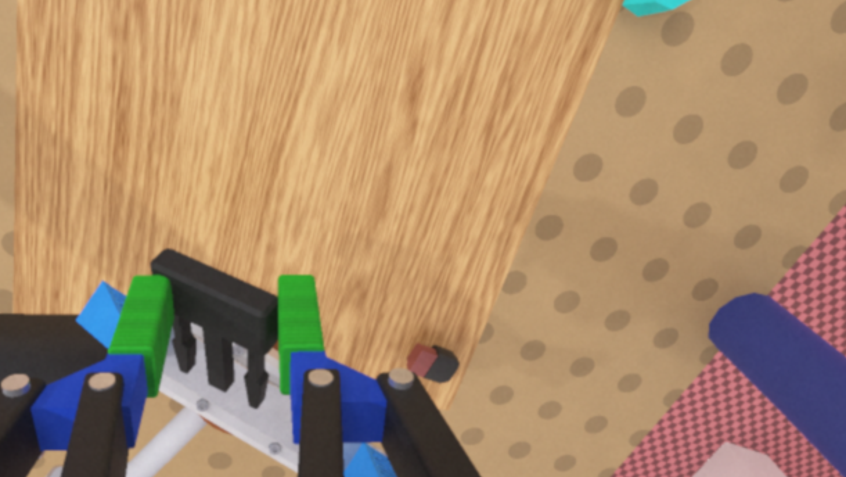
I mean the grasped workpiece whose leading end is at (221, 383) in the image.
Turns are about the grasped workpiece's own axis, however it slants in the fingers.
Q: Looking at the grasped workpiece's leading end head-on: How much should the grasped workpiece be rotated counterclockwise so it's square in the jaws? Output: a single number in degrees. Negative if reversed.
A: -32
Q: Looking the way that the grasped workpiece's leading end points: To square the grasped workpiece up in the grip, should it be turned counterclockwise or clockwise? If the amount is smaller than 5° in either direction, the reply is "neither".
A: counterclockwise
